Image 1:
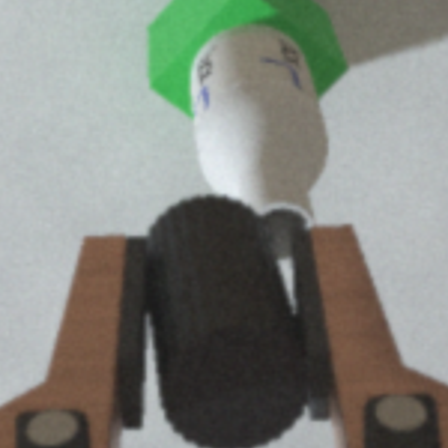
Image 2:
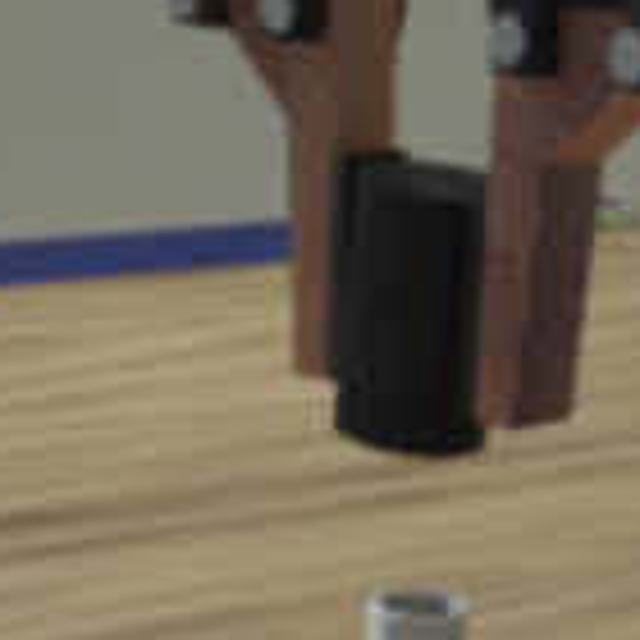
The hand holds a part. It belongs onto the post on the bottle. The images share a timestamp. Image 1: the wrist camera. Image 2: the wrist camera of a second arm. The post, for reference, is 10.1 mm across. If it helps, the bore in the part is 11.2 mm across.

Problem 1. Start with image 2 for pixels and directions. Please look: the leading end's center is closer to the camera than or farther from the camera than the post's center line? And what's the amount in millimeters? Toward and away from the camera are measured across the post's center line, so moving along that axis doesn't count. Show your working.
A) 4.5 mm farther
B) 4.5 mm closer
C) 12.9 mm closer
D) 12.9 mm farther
Image 2: leading end at (409, 433), post at (419, 603)
Image 1: leading end at (206, 251), post at (281, 234)
Let g be the gap along the axis, d the offset away from image 2's camera, and s the offset to the right in image 2
s ≈ -2.3 mm
In image 2 it looks 17.6 mm out along the axis: 0.95 g + 0.31 d = 17.6
In image 1 it looks 0.2 mm out along the axis: 0.55 g - 0.68 d - 0.49 s = 0.2
Solving: g = 14.3 mm, d = 12.9 mm
=> D

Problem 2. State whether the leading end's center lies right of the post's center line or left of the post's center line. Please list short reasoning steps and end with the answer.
Leading end at (409, 433), post at (419, 603)
Gap along the axis ≈ 14.2 mm
Pushed straight on, it lands at (400, 563)
Its miss has a component of 22.3 px left
Scale that way ≈ 9.52 px/mm
Offset = 22.3 / 9.52 = 2.3 mm
=> Left
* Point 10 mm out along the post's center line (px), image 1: (289, 277)
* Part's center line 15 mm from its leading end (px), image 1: (223, 325)
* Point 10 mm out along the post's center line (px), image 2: (426, 509)
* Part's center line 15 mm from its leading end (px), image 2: (427, 290)
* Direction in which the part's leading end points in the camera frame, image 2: [-0.12, 0.86, 0.49]
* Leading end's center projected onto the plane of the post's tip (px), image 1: (200, 191)
